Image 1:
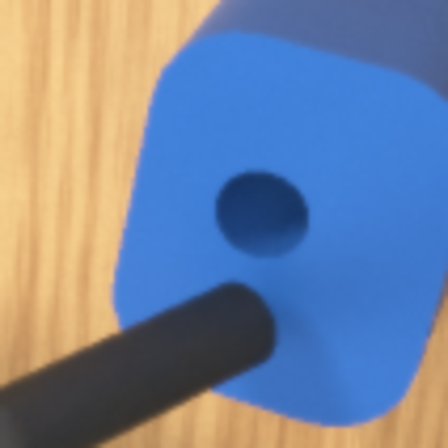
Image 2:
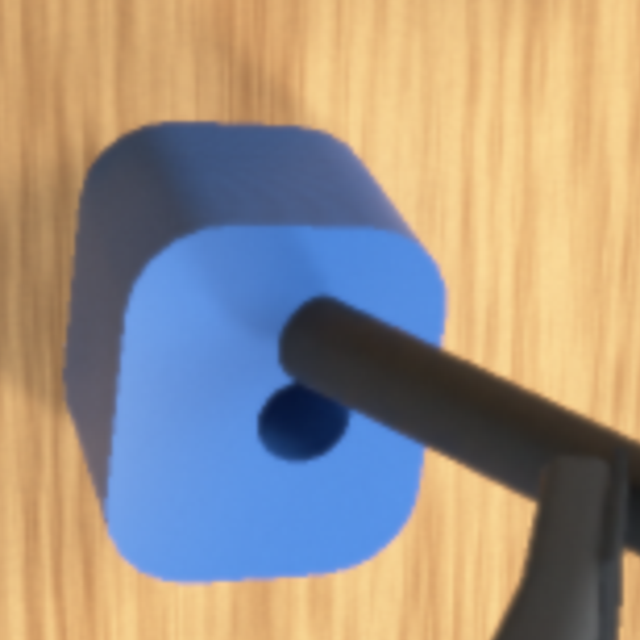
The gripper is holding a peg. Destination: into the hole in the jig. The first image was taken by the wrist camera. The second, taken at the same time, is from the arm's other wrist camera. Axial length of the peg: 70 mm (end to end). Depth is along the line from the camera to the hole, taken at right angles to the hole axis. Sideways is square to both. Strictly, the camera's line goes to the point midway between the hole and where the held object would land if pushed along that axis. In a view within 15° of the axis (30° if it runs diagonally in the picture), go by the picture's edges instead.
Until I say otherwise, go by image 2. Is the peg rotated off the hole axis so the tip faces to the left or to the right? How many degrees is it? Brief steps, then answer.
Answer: Tip at (314, 338)
30 mm back along its center line: (545, 452)
If it were straight, that would be at (404, 497)
The difference has a component of 148.4 px to the right
At about 12.23 px/mm, that's 148.4 / 12.23 = 12.1 mm
Its rear end leans asin(12.1 / 30) = 24° that way, so its tip points to the left
Answer: left, 24 degrees

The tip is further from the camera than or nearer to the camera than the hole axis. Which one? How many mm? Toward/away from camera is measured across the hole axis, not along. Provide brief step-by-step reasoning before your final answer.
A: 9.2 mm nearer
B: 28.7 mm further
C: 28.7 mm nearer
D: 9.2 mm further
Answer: Image 2: tip at (314, 338), hole at (304, 420)
Image 1: tip at (241, 323), hole at (261, 215)
Let g be the gap along the axis, d the offset away from image 2's camera, and s the offset to the right in image 2
s ≈ 4.4 mm
In image 2 it looks -6.4 mm out along the axis: 0.52 g + 0.85 d - 0.02 s = -6.4
In image 1 it looks 9.8 mm out along the axis: 0.46 g - 0.61 d + 0.65 s = 9.8
Solving: g = 2.9 mm, d = -9.2 mm
Answer: A

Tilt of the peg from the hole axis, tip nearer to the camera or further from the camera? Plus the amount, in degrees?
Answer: nearer, 11 degrees

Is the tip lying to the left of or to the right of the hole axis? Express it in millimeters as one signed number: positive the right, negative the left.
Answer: 4.4
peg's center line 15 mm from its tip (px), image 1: (133, 376)
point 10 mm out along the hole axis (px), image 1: (235, 258)
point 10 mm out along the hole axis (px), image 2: (330, 470)
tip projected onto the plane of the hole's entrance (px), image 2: (306, 325)
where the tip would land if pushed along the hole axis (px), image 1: (249, 310)
